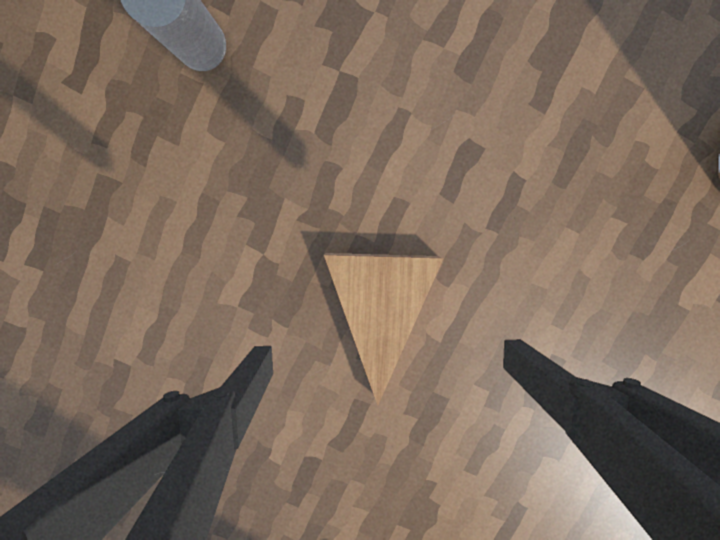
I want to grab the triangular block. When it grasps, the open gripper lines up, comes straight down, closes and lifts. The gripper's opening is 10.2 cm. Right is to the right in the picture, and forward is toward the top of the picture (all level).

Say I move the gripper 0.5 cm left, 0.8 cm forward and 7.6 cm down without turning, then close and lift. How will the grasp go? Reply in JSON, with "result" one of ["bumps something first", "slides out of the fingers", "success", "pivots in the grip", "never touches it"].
{"result": "success"}
